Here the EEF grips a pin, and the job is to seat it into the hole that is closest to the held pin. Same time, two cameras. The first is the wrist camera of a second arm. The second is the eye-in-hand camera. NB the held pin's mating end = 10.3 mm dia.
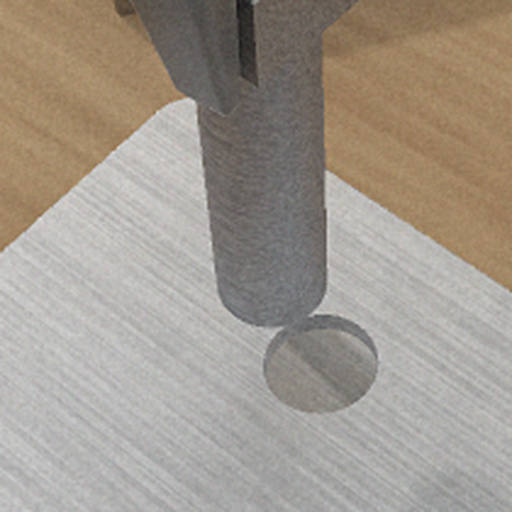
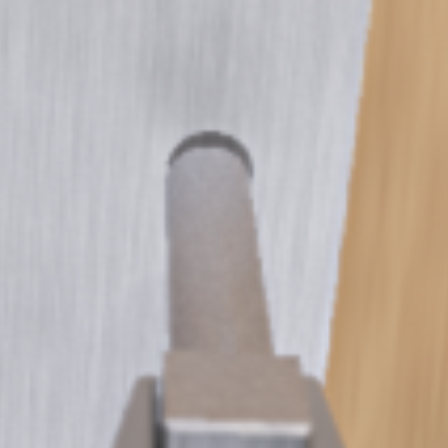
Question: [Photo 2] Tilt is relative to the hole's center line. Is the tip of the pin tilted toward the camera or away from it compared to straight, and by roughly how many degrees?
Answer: Toward the camera, 2°
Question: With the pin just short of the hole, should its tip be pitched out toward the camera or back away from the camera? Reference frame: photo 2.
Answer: Back away from the camera
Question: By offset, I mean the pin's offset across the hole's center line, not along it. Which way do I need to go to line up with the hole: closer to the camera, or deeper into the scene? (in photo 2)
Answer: Deeper into the scene.
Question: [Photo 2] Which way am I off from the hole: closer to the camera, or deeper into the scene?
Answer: Closer to the camera.
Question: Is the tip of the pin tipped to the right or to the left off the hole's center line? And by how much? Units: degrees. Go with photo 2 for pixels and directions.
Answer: 3° left
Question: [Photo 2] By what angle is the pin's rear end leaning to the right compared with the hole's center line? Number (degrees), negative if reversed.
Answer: 3
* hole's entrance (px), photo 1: (320, 363)
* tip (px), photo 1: (272, 281)
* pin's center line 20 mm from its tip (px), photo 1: (262, 144)
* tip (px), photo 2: (207, 184)
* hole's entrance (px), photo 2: (210, 170)
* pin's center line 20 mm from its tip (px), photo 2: (216, 290)
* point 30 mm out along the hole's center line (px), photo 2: (210, 315)
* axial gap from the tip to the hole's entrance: 11.1 mm
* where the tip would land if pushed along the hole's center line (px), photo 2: (207, 139)
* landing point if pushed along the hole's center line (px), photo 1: (282, 343)
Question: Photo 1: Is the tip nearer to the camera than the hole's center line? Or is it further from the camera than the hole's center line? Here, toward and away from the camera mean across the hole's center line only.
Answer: further
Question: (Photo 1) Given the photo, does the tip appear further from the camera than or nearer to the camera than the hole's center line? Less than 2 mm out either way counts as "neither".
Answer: further
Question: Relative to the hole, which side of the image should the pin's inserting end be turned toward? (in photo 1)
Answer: Right
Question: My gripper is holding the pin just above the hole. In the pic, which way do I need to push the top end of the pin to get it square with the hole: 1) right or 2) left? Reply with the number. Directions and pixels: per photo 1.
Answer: 2
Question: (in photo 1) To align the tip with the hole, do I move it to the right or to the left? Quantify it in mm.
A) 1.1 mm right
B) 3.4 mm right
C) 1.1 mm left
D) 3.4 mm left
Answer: B
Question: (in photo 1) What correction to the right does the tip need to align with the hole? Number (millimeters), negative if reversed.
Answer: 3.4
